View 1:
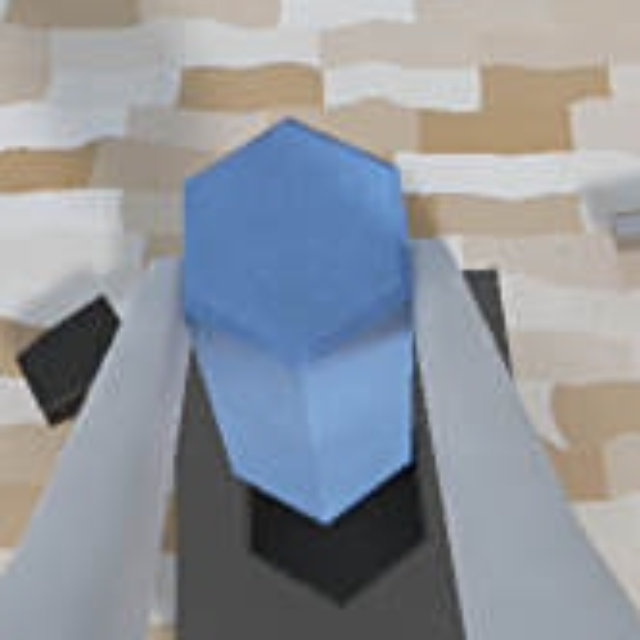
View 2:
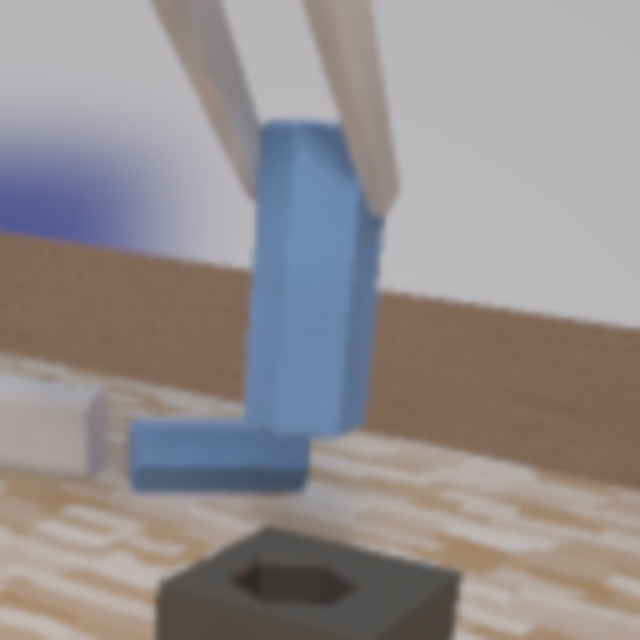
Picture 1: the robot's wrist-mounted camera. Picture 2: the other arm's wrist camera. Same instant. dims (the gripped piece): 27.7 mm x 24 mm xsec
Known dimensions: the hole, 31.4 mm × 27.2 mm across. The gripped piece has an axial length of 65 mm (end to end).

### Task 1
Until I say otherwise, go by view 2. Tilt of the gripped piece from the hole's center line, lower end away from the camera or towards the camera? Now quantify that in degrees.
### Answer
0°

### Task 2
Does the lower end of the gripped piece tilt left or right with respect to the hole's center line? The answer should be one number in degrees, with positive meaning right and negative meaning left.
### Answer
0

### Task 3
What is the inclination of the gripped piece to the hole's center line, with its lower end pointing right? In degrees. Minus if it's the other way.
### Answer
0

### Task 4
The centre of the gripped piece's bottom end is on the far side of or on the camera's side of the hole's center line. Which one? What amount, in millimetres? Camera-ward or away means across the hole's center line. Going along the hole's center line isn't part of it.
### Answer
0.4 mm to the far side

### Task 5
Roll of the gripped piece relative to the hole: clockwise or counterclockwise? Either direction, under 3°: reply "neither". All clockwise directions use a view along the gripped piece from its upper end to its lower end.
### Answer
neither

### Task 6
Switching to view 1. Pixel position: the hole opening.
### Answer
(334, 486)

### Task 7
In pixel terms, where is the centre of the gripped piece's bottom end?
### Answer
(319, 414)

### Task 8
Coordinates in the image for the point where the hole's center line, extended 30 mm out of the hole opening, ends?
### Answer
(327, 431)

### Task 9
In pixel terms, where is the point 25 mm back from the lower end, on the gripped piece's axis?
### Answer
(310, 355)

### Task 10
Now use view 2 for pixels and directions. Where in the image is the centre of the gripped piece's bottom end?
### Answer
(303, 426)

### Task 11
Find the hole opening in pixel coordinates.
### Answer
(294, 580)

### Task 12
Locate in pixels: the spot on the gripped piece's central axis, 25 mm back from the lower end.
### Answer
(312, 316)

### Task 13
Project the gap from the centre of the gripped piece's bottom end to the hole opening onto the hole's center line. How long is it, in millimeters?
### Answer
38.1 mm

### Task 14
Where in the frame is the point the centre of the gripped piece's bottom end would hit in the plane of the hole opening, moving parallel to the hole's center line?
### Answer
(290, 579)

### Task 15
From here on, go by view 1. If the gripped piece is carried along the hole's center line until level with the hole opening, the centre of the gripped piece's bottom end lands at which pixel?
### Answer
(328, 486)
